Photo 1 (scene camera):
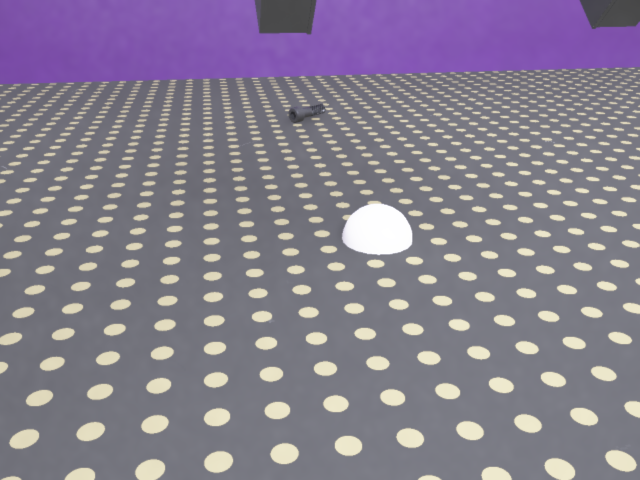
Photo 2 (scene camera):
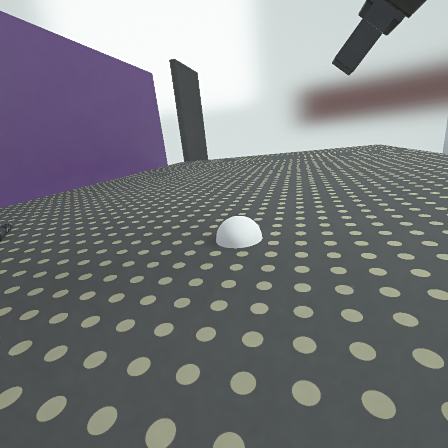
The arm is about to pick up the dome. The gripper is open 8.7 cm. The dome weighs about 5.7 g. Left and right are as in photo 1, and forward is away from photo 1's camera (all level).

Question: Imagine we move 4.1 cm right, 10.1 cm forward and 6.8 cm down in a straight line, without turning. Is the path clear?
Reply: Yes.
